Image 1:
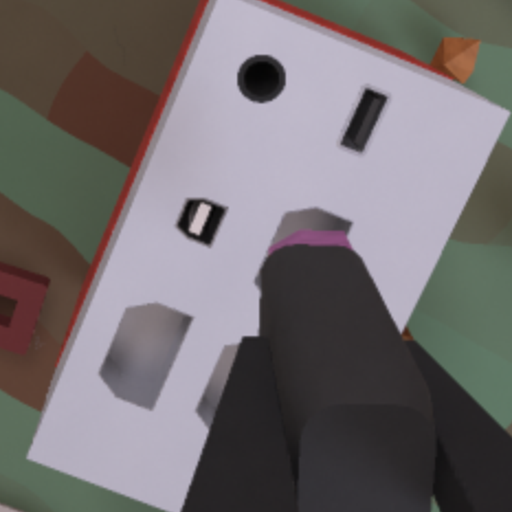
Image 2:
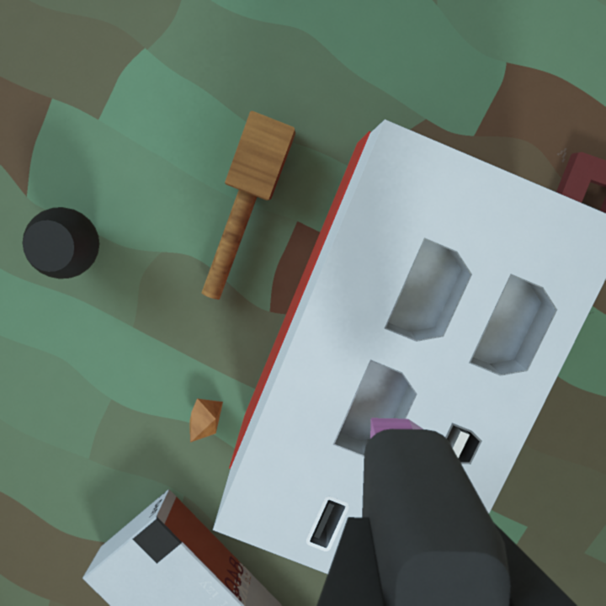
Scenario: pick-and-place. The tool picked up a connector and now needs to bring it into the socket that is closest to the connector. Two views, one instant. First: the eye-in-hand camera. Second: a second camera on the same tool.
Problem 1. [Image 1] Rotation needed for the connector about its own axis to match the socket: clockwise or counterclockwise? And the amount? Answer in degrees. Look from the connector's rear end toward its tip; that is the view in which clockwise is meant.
21 degrees clockwise
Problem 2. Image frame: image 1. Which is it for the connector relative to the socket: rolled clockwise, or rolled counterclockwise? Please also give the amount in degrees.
21 degrees counterclockwise
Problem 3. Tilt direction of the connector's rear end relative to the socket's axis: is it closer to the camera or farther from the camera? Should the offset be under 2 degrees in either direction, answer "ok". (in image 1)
ok
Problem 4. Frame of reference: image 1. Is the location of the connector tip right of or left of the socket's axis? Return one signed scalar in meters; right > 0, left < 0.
-0.0010
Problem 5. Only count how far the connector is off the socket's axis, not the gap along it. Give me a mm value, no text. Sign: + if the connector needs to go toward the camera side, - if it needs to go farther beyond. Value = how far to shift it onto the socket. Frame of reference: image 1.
-4.5
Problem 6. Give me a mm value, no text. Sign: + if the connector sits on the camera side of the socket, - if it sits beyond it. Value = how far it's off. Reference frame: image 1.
4.5
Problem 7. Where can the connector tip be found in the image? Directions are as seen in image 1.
(303, 290)
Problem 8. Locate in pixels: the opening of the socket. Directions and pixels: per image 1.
(299, 259)
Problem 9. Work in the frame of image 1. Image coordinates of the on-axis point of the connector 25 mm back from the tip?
(327, 369)
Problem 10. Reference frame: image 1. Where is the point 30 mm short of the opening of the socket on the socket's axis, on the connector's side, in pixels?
(323, 332)
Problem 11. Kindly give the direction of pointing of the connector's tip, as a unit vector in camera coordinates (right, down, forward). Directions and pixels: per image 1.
[0.01, -0.18, 0.98]
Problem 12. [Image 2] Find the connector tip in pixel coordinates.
(399, 469)
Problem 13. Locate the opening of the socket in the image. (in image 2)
(377, 413)
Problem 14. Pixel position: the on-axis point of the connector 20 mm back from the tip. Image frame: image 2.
(414, 516)
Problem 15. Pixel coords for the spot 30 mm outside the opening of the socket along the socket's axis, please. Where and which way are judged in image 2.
(393, 465)
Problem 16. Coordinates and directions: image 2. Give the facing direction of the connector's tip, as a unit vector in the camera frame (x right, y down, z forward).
[0.01, -0.16, 0.99]
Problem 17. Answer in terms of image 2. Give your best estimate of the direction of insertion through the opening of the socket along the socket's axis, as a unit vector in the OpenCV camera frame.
[0.01, -0.17, 0.99]
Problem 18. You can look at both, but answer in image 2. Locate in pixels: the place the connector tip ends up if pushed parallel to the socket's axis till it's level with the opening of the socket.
(387, 429)
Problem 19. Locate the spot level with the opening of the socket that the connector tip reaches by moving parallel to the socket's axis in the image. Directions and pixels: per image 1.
(288, 240)
